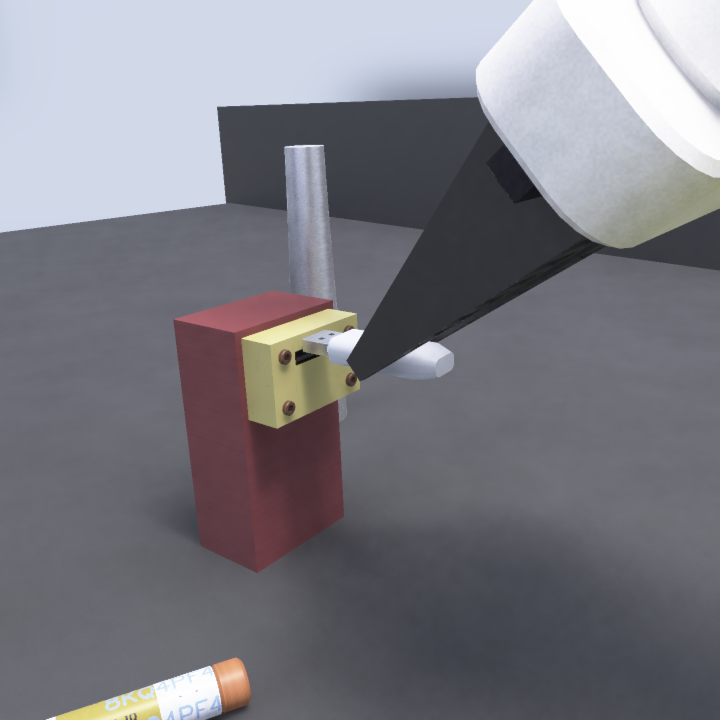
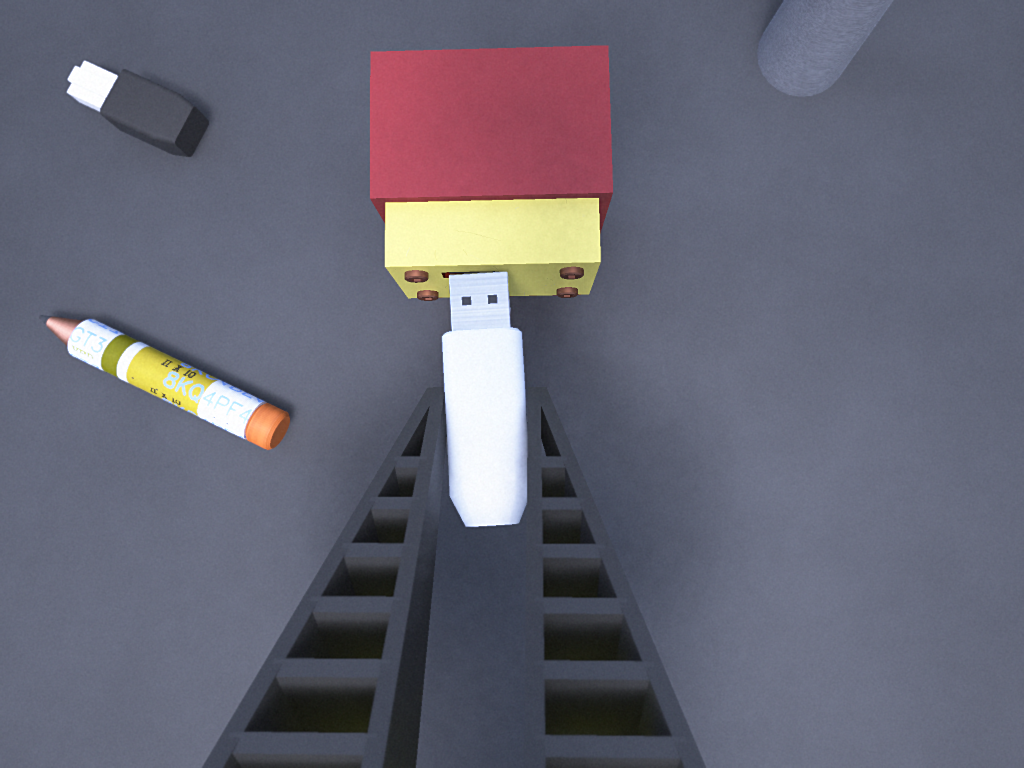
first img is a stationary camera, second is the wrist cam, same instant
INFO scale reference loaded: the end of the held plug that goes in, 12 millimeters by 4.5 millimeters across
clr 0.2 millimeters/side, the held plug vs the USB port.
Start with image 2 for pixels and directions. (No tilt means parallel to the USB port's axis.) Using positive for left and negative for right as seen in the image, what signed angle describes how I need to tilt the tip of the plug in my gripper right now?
-2.4°
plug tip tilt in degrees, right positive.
-2.4
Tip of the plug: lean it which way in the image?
Right
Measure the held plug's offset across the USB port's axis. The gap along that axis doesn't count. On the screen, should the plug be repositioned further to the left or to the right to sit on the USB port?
It should be repositioned further to the left.
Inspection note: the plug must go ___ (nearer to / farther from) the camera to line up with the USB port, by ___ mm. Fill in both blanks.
Farther from, 5 mm
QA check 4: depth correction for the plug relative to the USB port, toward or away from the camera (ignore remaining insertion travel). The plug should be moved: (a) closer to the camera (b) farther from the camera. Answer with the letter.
b
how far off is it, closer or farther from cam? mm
closer, 5 mm
